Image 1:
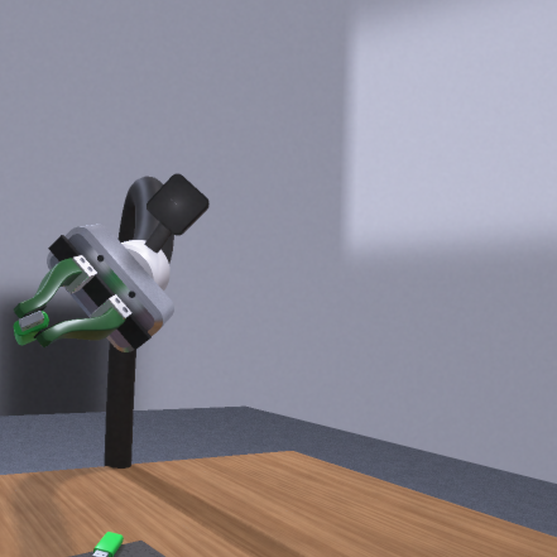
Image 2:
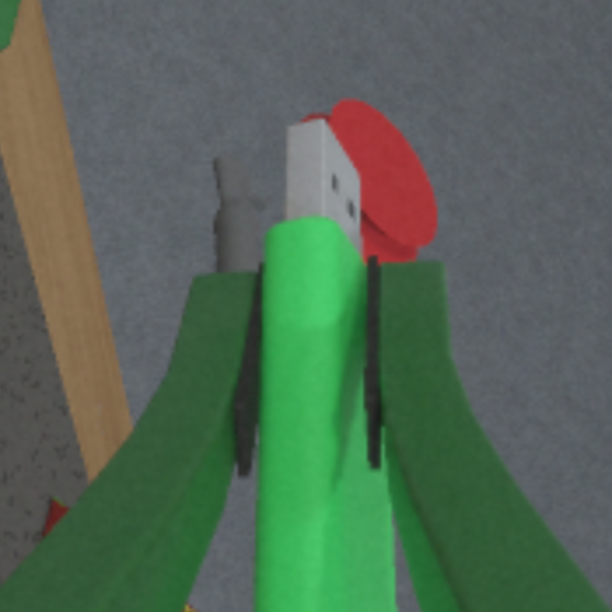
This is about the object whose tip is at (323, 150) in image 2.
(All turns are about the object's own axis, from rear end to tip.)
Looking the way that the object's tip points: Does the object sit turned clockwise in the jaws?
No
